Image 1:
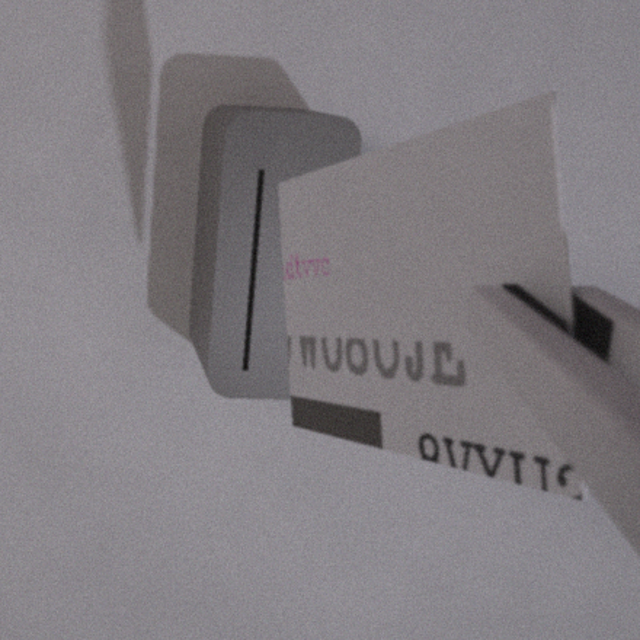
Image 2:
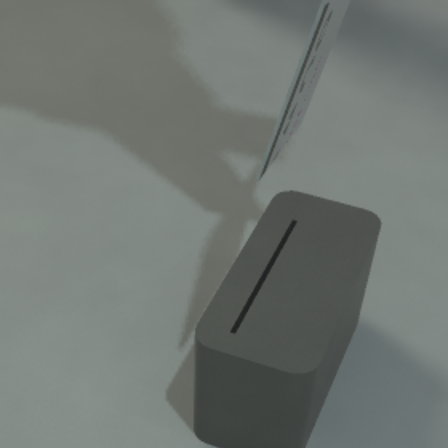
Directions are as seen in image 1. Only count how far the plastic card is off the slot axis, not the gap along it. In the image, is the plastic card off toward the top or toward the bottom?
Top
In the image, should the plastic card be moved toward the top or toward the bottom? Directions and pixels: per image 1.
Bottom
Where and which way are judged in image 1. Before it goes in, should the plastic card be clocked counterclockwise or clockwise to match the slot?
clockwise
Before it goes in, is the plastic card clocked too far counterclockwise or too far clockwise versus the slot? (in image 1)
counterclockwise
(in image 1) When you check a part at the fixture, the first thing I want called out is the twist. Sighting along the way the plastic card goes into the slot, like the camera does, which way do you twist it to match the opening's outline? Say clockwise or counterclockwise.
clockwise
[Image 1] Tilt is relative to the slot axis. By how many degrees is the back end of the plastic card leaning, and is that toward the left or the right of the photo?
12°, toward the right.
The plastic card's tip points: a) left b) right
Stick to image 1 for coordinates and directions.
a
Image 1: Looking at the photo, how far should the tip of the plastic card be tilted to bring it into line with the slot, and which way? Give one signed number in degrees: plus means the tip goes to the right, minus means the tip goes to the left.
12°
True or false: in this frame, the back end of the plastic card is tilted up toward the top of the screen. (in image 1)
True
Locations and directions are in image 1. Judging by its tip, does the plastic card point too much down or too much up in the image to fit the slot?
down
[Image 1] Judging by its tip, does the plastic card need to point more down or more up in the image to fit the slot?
up
